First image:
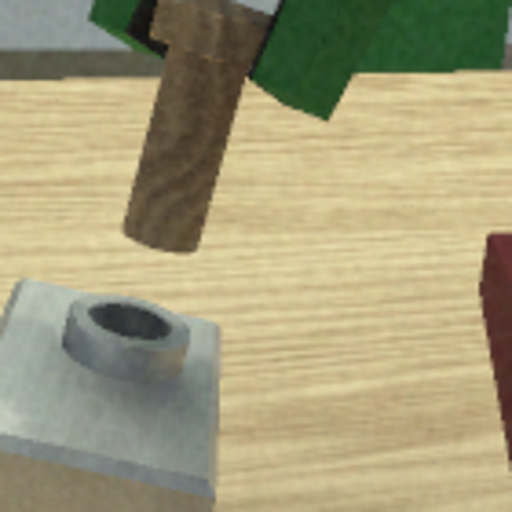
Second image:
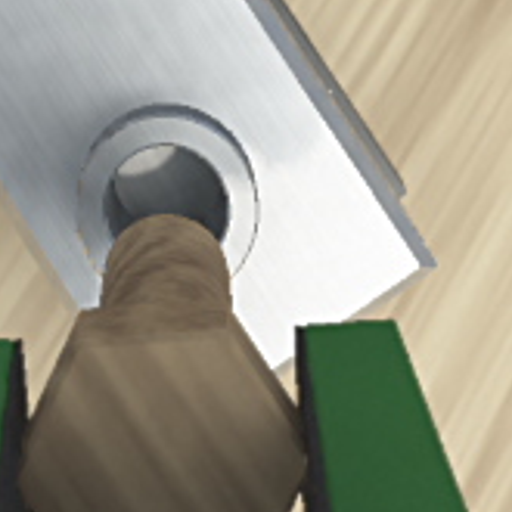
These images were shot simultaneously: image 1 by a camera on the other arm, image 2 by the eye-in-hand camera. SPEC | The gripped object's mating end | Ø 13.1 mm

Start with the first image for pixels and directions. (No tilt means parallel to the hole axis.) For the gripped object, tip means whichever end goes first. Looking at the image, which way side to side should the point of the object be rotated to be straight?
Right

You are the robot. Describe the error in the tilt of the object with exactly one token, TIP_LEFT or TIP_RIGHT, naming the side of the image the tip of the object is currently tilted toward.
TIP_LEFT

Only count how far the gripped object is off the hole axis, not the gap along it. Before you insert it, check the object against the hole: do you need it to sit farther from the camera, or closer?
Closer

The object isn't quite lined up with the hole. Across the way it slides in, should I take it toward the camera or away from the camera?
toward

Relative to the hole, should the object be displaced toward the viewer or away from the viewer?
Toward the viewer

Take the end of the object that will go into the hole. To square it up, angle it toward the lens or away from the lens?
Away from the lens

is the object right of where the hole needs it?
yes
